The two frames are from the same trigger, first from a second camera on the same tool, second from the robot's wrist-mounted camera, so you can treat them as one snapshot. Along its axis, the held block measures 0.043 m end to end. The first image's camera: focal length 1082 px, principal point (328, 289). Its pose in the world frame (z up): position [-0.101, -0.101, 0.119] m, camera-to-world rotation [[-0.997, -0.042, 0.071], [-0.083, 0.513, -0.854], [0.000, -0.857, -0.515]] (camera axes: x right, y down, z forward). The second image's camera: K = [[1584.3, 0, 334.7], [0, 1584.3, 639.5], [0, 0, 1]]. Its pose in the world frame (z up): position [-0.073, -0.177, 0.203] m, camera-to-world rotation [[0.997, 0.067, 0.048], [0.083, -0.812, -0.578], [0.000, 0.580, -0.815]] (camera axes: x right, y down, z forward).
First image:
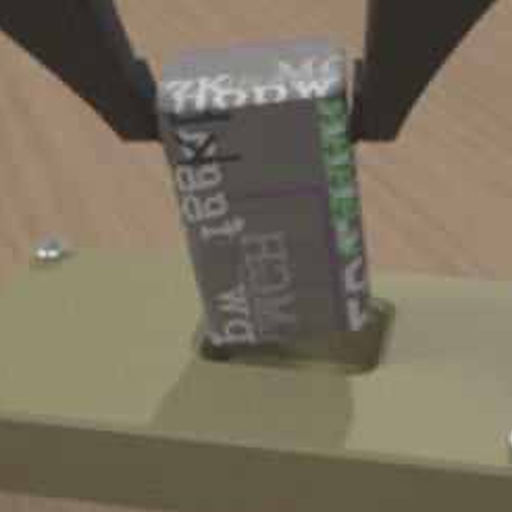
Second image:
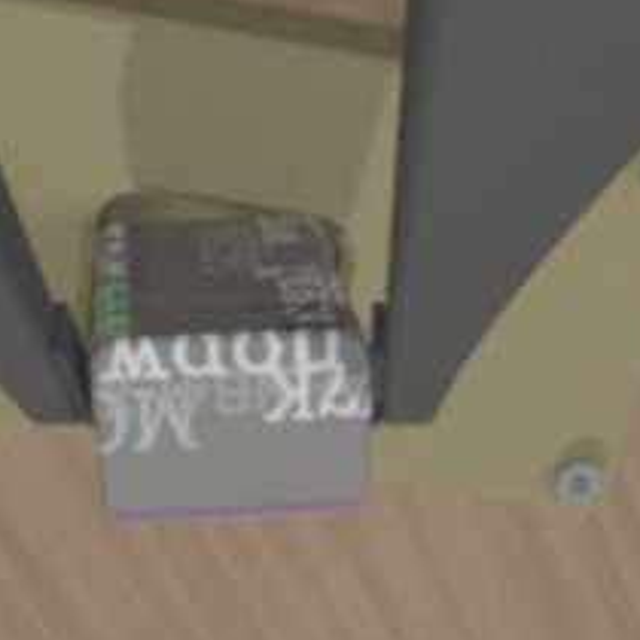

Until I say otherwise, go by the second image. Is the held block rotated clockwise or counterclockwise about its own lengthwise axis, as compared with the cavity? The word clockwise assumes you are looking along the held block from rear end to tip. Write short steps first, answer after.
Across its tip, its midline runs from (105, 301) to (318, 292)
Matched to the cavity, that would run from (105, 283) to (317, 310)
So it's rolled about 10° counterclockwise
=> Counterclockwise
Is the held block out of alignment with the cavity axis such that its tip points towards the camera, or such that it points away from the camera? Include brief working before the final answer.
If it were straight, the held block would be seen about 24° from end-on
It's seen about 17° from end-on
Its rear end leans 24 - 17 = 7° towards the camera, so its tip points away from the camera
=> Away
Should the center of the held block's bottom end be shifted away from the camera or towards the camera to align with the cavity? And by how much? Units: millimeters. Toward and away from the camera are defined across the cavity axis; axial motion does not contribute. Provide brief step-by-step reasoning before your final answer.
The second image: tip at (212, 297), cavity at (212, 298)
The first image: tip at (291, 305), cavity at (295, 326)
Let g be the gap along the axis, d the offset away from the second image's camera, and s the offset to the right in the second image
s ≈ -0.1 mm
In the second image it looks -0.2 mm out along the axis: 0.4 g + 0.92 d = -0.2
In the first image it looks 3.6 mm out along the axis: 0.84 g + 0.53 d + 0.12 s = 3.6
Solving: g = 6.1 mm, d = -2.9 mm
=> 2.9 mm away
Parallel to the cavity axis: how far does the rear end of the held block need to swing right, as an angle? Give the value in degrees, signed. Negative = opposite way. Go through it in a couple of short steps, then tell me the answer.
Tip at (212, 297)
30 mm back along its center line: (226, 382)
If it were straight, that would be at (194, 411)
The difference has a component of 27.2 px right
At about 9.53 px/mm, that's 27.2 / 9.53 = 2.9 mm
Its rear end leans asin(2.9 / 30) = 6° that way, so its tip points left
=> -6
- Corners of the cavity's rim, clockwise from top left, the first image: (226, 285), (391, 300), (373, 372), (192, 354)
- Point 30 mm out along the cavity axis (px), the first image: (292, 169)
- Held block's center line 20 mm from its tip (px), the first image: (274, 206)
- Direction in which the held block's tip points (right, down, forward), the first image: [0.12, 0.79, 0.60]
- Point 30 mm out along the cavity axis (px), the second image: (195, 408)
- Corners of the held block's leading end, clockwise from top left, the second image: (99, 226), (317, 218), (319, 363), (110, 372)
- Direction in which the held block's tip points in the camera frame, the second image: [-0.12, -0.49, 0.87]
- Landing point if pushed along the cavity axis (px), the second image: (215, 277)
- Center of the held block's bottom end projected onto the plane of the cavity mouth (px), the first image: (292, 335)
